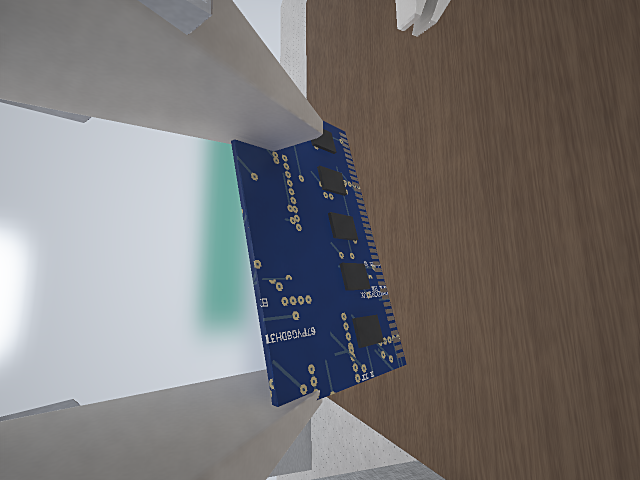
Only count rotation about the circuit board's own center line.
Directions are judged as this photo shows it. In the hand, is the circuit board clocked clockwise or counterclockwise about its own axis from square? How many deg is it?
Counterclockwise, 17.8°
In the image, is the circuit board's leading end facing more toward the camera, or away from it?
Away
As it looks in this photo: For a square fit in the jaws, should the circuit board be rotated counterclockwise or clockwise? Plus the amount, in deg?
Clockwise, 17.8°
